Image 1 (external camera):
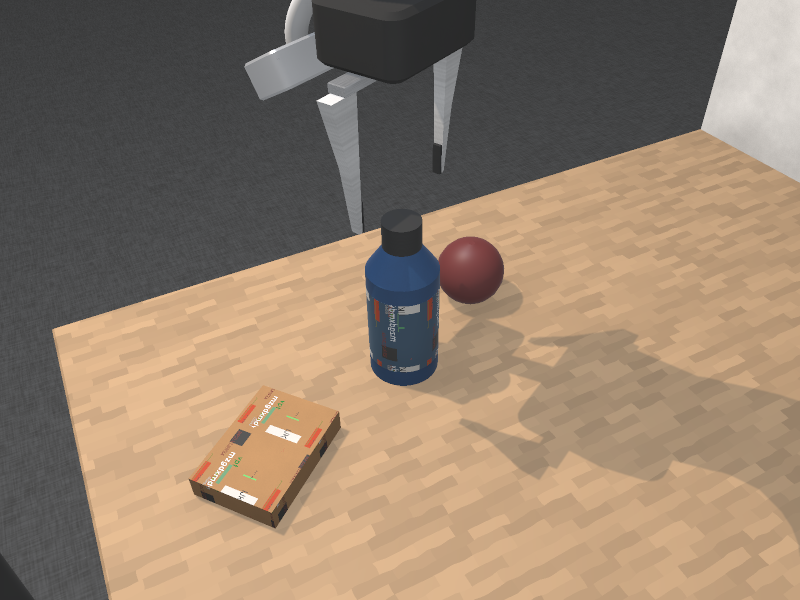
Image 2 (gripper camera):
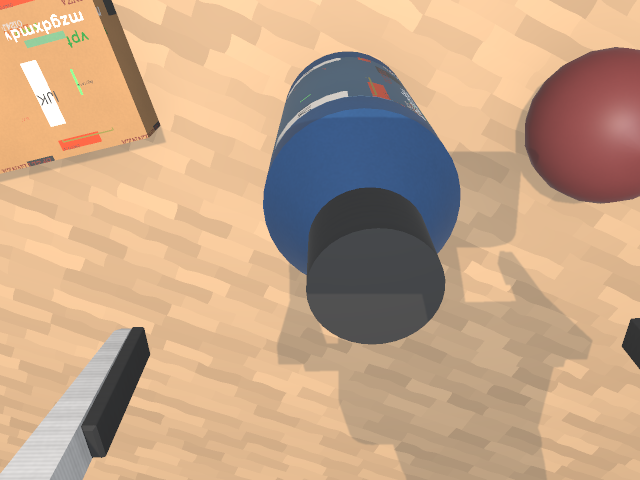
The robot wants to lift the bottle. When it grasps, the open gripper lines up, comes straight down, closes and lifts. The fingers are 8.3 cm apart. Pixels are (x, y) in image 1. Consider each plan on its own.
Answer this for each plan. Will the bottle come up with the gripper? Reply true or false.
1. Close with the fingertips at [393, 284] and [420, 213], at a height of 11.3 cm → true
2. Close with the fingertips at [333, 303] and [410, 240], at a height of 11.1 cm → false
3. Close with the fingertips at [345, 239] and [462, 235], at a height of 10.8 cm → false
